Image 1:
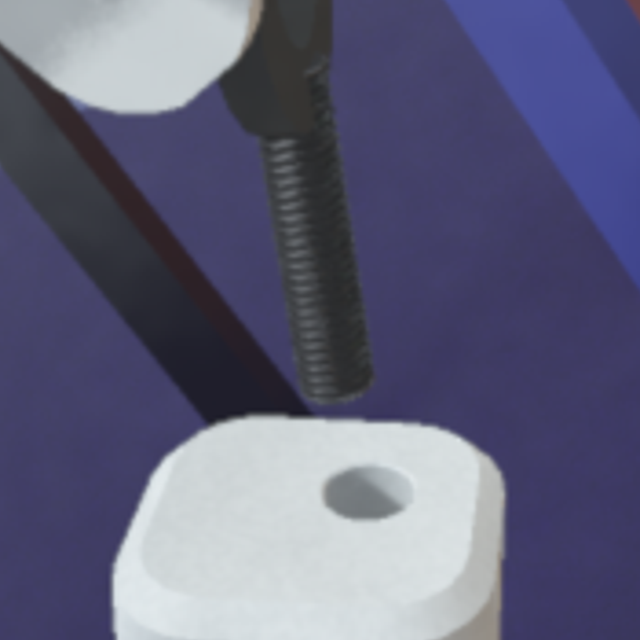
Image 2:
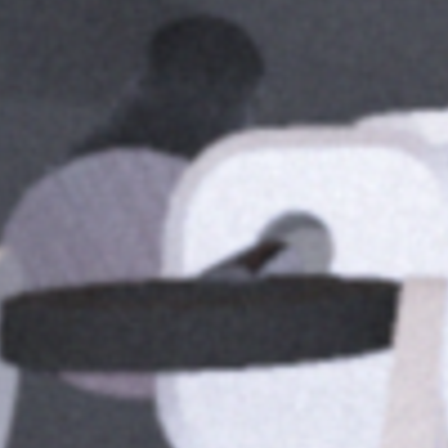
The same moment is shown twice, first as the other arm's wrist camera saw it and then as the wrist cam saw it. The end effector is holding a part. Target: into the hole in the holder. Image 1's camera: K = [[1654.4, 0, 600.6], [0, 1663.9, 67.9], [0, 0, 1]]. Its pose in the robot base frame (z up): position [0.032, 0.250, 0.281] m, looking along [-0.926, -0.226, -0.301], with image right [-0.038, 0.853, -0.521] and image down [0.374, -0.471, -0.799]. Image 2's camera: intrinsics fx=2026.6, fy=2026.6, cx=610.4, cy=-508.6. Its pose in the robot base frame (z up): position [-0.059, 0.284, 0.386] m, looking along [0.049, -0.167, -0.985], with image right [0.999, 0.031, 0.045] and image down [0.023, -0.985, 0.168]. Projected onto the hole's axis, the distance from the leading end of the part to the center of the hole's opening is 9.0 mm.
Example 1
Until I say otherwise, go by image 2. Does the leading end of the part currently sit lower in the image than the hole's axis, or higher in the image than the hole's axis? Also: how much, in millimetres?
lower, 3 mm
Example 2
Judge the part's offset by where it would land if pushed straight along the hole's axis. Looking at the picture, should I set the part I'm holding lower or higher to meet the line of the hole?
higher
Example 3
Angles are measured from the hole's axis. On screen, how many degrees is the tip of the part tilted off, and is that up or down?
8°, up
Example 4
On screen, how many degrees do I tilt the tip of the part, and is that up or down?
8°, down
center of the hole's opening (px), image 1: (369, 490)
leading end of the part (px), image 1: (338, 385)
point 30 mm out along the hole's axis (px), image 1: (368, 142)
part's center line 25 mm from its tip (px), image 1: (289, 83)
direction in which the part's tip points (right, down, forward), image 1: [0.08, 0.93, 0.36]
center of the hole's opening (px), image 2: (291, 252)
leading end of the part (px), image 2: (270, 277)
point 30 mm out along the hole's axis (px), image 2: (255, 221)
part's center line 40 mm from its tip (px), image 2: (194, 327)
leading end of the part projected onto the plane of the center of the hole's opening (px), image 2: (280, 284)
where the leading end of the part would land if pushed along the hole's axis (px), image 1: (339, 482)
